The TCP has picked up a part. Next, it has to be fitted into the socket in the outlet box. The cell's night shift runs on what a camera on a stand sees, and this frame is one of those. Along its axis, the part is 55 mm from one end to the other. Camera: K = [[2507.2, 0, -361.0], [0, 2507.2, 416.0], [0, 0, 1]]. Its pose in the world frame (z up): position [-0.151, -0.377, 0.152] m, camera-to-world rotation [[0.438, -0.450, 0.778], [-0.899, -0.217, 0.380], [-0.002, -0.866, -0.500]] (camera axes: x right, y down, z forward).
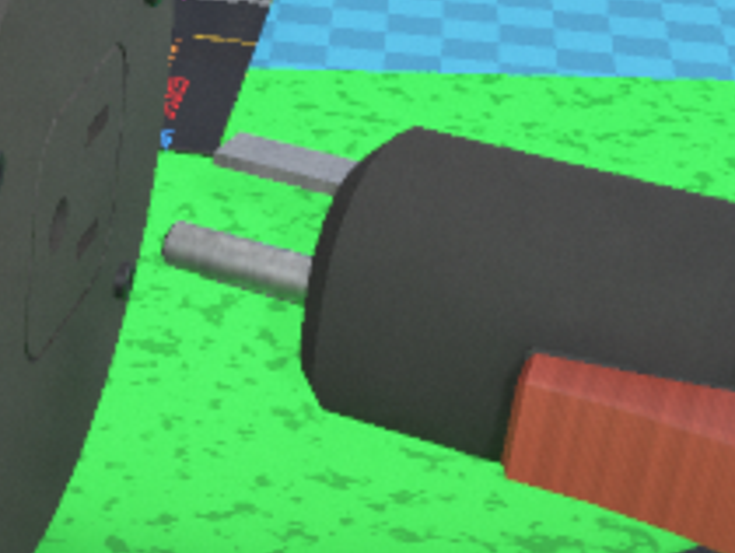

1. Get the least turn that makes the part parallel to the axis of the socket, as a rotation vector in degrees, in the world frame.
[0, 0, 10]
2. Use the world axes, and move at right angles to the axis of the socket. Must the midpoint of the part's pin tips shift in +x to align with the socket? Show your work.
Move down in the image ≈ 0.3 mm, along [-0.43, 0.00, -0.90]
Move away from the camera ≈ -10.7 mm, along [0.90, 0.00, -0.43]
x: 0.3 × -0.43 + -10.7 × 0.9 = -9.8 mm
=> no
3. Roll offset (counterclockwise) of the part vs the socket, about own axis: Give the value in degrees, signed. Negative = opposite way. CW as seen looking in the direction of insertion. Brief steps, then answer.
Across its tip, its midline runs from (187, 283) to (202, 157)
Matched to the socket, that would run from (187, 283) to (202, 157)
So it's rolled about 0°
=> 0
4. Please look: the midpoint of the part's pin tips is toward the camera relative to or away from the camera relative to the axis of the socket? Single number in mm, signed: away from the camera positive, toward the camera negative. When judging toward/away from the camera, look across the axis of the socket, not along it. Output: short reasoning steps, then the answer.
Tip at (195, 221), socket at (77, 202)
Gap along the axis ≈ 9.8 mm
Pushed straight in, it lands at (102, 203)
Its miss has a component of 24.7 px away from the camera
Scale that way ≈ 2.32 px/mm
Offset = 24.7 / 2.32 = 10.6 mm
=> +10.6
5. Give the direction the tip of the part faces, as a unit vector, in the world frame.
[0.17, 0.99, 0.00]
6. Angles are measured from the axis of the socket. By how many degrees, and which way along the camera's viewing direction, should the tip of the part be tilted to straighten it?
9° toward the camera
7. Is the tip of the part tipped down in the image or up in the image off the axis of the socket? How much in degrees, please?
4° up
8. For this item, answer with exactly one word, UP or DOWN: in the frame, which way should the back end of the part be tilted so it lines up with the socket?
UP
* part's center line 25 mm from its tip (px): (433, 286)
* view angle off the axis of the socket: 76°
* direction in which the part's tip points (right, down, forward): [-0.81, -0.29, 0.51]
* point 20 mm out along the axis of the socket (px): (276, 240)
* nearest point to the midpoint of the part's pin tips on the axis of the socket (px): (173, 220)
